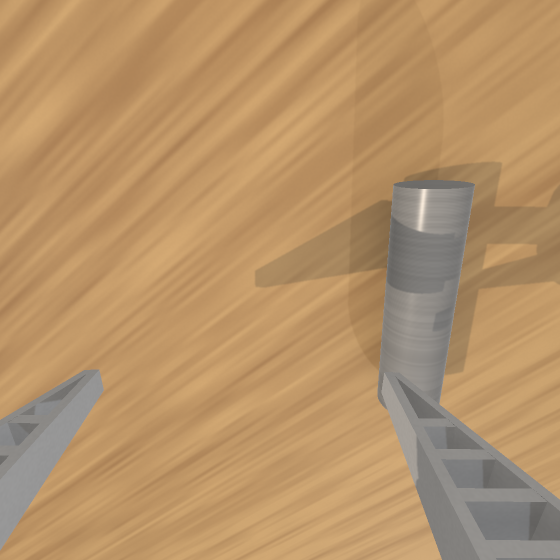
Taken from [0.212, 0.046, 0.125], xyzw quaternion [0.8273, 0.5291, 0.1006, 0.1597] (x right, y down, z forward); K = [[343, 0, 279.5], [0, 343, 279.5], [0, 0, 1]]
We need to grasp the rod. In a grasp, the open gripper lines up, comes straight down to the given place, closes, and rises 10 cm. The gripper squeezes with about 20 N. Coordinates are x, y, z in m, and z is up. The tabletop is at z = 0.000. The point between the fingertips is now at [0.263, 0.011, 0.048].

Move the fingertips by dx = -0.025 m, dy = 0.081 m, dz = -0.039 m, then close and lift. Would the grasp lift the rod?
No
